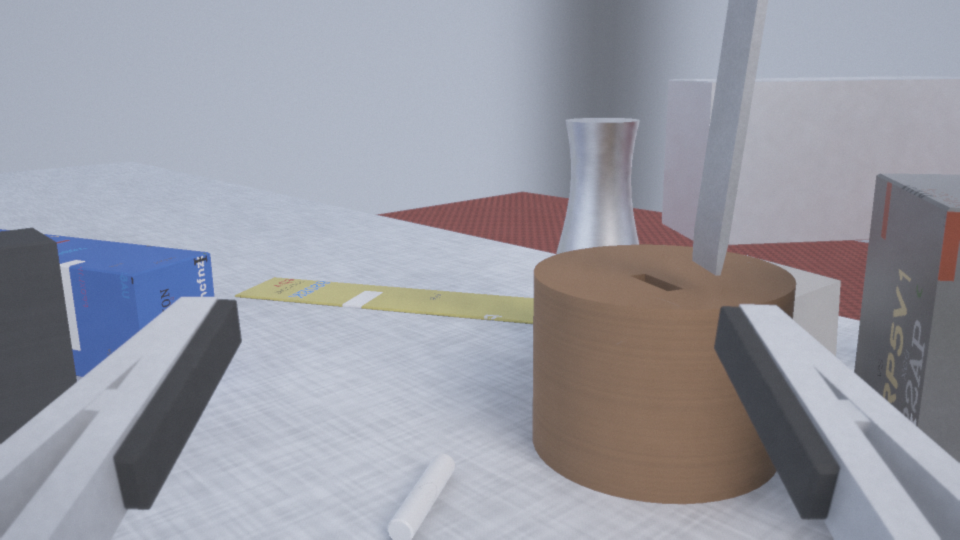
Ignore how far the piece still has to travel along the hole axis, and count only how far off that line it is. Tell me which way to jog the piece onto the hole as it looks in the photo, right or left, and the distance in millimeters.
Left, 11.7 millimeters
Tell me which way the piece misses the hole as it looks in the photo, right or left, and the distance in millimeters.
Right, 11.7 millimeters
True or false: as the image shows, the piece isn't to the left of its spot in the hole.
True
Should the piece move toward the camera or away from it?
away
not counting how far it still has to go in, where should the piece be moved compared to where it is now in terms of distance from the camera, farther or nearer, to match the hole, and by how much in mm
farther, 4.0 mm
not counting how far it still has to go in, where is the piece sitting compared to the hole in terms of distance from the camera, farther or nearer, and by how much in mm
nearer, 4.0 mm
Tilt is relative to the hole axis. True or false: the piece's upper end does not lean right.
false
